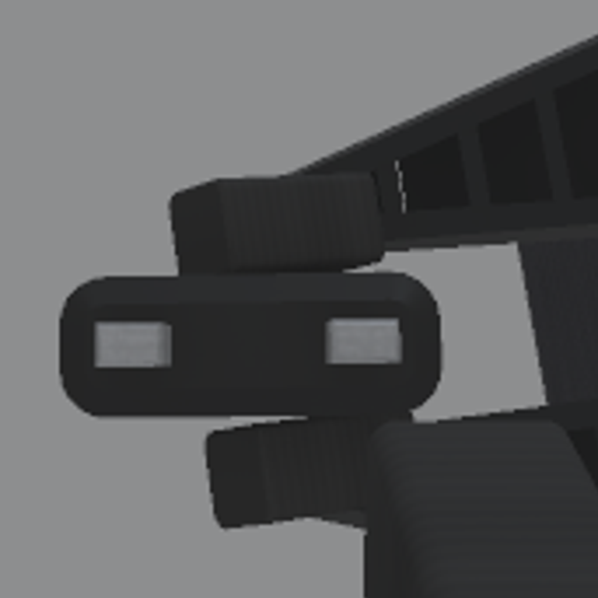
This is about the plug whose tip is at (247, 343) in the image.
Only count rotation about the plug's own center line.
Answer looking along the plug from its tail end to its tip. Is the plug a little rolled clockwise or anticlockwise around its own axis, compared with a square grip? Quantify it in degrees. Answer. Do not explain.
8° anticlockwise

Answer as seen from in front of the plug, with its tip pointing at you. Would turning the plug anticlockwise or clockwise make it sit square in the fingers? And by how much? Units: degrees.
8° anticlockwise

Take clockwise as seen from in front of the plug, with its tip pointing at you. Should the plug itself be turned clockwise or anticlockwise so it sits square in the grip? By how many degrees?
8° anticlockwise

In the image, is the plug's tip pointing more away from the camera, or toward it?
Toward

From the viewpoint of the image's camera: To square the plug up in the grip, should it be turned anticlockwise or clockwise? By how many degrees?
8° anticlockwise
